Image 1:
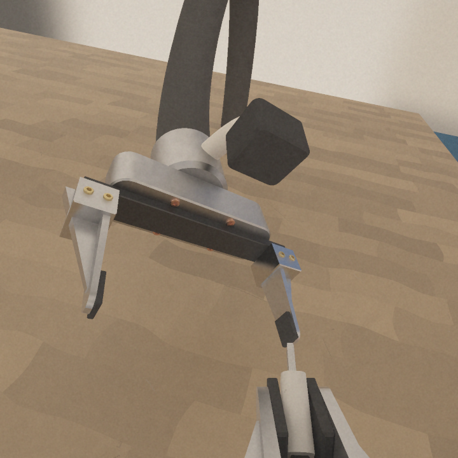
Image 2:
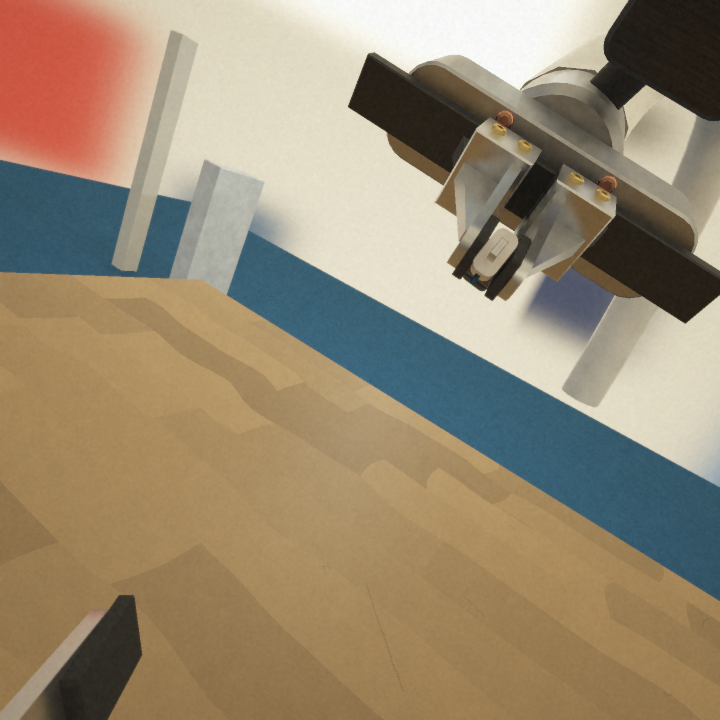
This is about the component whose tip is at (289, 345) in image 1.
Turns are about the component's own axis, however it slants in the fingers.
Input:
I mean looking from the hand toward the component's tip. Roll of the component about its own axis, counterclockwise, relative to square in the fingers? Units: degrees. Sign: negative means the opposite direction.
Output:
4

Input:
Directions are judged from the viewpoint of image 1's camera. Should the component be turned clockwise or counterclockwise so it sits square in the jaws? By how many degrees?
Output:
4° clockwise
